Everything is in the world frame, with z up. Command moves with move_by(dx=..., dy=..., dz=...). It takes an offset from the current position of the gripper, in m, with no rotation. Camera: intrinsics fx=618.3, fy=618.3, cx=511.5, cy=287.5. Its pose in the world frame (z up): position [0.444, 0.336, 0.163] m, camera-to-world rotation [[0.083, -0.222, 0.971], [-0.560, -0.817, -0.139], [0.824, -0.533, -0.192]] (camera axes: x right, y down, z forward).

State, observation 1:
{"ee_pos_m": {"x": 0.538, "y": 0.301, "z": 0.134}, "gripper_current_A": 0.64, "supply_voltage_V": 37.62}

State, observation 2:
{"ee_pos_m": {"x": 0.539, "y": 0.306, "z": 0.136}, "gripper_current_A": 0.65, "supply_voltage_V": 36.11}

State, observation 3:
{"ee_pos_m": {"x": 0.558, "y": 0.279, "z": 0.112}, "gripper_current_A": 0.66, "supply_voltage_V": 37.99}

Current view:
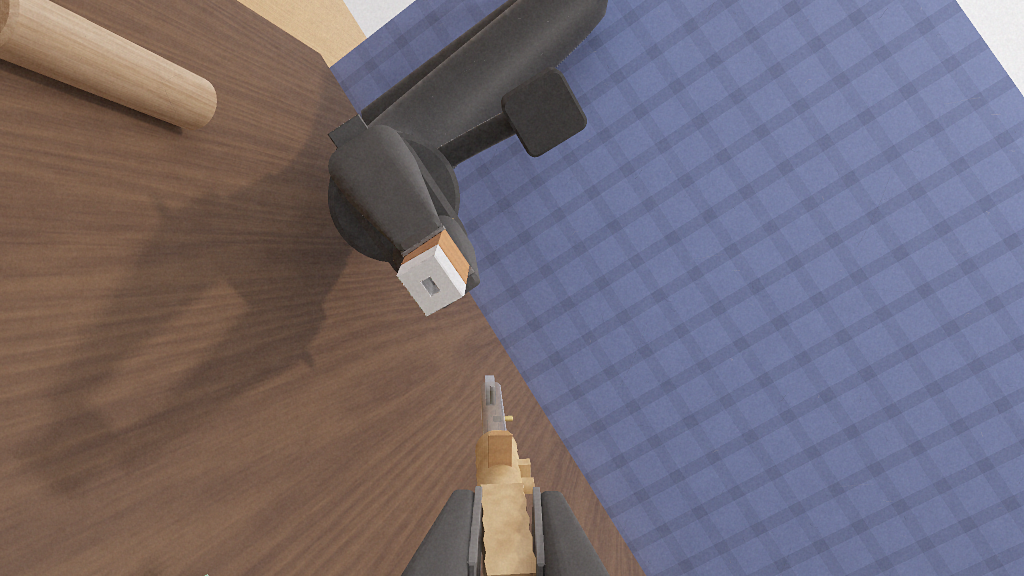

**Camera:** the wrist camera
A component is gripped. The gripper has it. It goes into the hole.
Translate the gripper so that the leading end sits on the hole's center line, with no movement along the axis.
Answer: move_by(dx=-0.008, dy=0.034, dz=0.004)

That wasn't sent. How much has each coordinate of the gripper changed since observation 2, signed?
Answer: {"x": 0.019, "y": -0.027, "z": -0.024}

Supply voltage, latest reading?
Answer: 37.99 V
